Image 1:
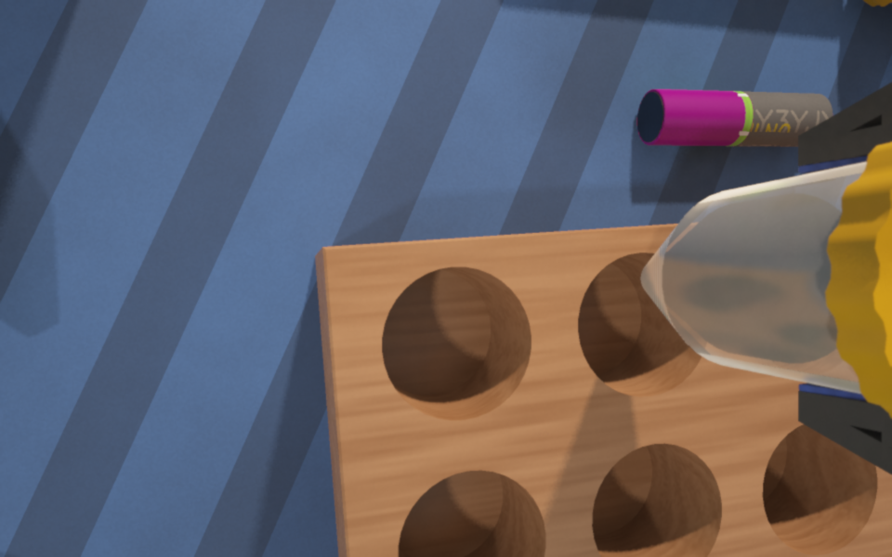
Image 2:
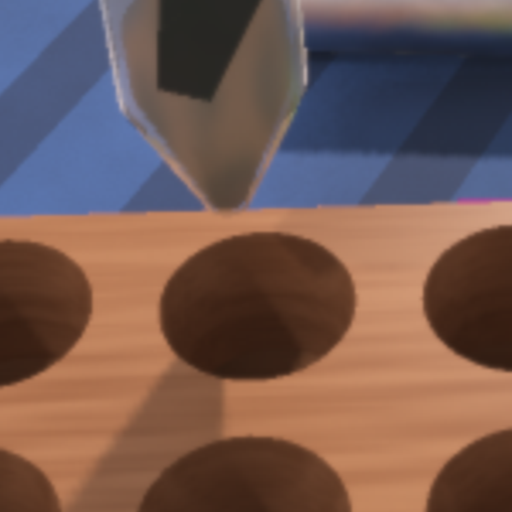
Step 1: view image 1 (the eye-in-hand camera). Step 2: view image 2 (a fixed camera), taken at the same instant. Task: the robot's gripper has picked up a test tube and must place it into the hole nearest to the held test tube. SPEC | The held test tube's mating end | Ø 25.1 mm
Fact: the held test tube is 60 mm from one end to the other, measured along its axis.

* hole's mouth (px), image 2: [257, 303]
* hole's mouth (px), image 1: [645, 324]
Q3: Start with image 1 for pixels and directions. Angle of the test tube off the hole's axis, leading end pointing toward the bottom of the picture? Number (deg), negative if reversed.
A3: 0
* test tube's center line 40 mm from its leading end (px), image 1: [841, 278]
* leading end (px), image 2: [228, 200]
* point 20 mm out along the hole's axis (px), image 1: [708, 332]
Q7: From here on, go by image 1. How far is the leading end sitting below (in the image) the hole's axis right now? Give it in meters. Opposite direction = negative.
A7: -0.0086
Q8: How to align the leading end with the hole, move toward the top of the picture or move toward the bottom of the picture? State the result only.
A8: down
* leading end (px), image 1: [657, 278]
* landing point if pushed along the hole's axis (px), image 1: [624, 278]
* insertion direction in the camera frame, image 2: [0.00, 0.73, 0.68]
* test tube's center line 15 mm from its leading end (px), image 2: [218, 122]
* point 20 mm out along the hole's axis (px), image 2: [245, 205]
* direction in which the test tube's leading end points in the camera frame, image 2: [0.00, 0.73, 0.68]
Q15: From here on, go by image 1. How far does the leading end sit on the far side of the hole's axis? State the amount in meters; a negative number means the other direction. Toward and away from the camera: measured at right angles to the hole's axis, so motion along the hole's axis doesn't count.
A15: -0.0048
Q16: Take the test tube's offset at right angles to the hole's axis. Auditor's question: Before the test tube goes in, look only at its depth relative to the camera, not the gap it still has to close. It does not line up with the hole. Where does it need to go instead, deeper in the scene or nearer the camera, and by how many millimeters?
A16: Deeper in the scene, 4.8 mm
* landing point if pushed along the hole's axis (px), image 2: [236, 256]
